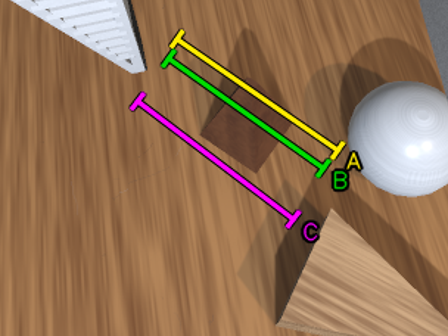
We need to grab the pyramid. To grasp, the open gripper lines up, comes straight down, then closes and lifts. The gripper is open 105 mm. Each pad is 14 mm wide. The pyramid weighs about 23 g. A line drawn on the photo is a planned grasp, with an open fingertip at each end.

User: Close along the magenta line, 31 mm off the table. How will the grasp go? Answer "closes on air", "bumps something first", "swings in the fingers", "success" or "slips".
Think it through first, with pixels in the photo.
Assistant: Open fingertips: [137, 101] and [293, 219]
Way in: clear.
Between the pads: nothing. They close 17 mm to the side of it.
Answer: closes on air
